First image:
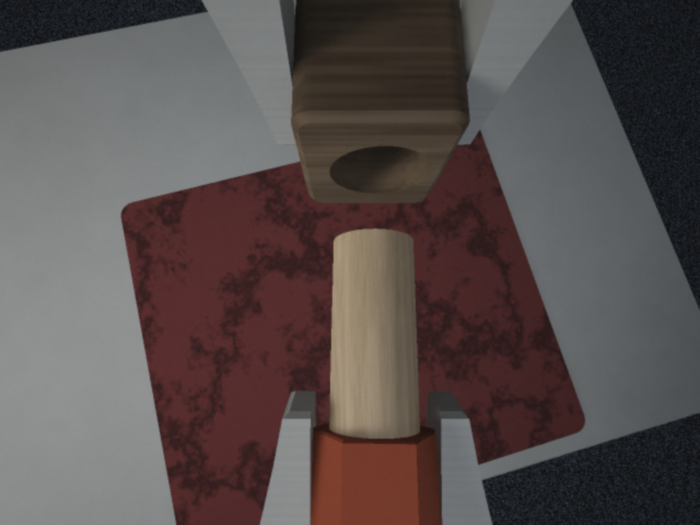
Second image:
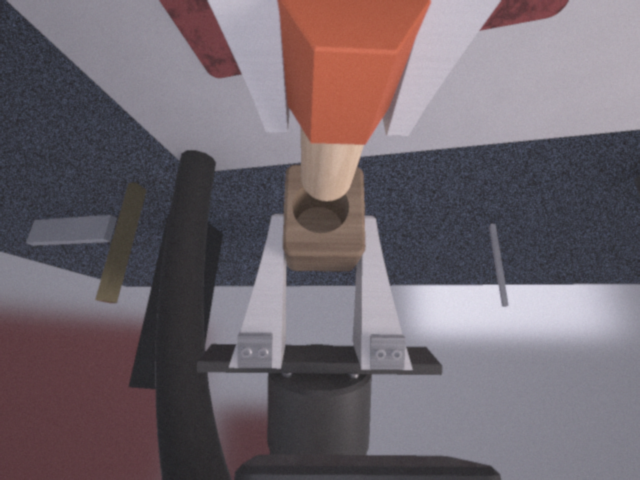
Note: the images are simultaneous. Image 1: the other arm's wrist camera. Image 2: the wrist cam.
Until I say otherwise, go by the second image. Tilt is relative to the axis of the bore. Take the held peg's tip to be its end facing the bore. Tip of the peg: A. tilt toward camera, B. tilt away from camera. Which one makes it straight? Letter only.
A

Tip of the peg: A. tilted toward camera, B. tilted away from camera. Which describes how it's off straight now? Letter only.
B

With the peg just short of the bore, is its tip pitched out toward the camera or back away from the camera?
Back away from the camera

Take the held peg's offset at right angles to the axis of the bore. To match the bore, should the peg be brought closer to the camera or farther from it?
Closer

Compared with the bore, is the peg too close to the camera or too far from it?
Too far

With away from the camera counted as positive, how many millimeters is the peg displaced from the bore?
6.2 mm

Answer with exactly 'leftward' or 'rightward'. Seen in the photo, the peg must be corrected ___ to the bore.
leftward

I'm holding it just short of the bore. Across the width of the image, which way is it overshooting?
To the right.

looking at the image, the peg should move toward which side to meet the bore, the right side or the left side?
the left side
